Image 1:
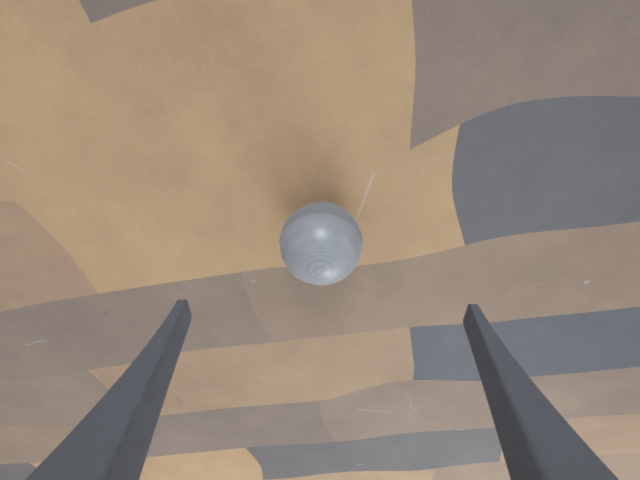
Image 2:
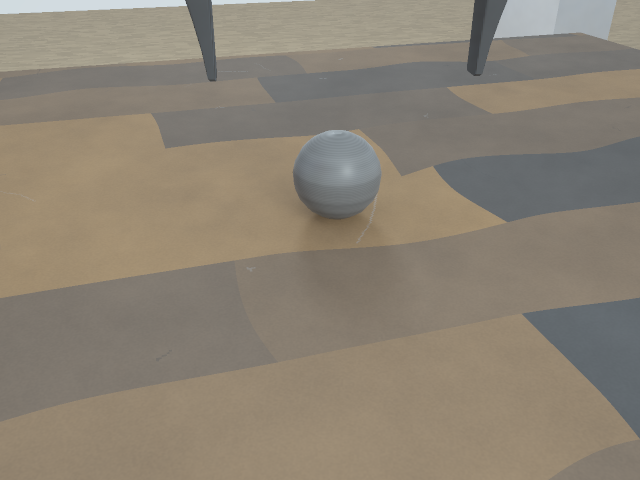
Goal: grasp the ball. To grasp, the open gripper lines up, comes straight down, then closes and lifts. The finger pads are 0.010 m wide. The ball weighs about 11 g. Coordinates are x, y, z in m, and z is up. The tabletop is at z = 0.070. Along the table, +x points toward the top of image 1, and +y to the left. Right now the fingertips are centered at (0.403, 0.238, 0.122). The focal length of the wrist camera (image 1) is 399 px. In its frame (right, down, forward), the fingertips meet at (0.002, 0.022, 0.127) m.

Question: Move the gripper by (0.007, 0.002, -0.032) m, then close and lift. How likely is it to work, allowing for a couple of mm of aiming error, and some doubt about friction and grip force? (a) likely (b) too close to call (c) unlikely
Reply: b
